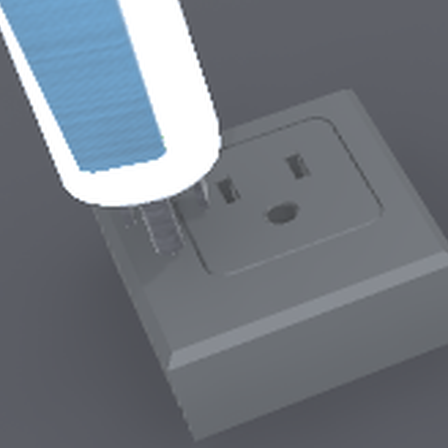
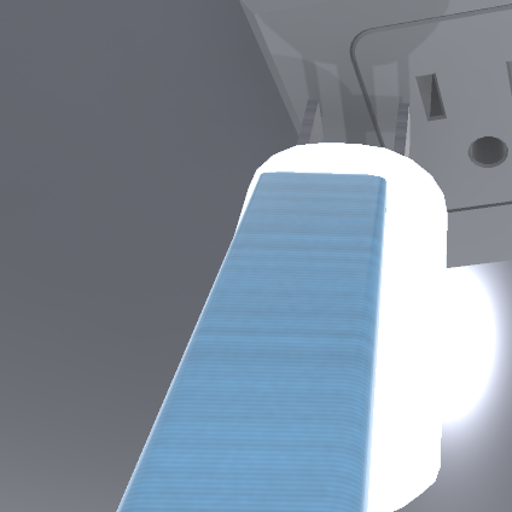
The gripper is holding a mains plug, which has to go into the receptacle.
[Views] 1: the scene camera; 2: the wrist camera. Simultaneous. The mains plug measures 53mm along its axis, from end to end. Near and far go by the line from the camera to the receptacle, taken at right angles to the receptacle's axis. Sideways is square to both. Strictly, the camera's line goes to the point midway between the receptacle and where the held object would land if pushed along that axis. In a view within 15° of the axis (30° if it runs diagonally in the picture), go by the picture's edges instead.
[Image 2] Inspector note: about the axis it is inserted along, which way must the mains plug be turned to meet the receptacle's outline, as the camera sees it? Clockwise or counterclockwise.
counterclockwise
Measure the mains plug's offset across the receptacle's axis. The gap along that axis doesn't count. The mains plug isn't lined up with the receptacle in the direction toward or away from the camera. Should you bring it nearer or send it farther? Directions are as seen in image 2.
Nearer
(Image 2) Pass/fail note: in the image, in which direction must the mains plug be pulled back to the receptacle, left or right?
Right
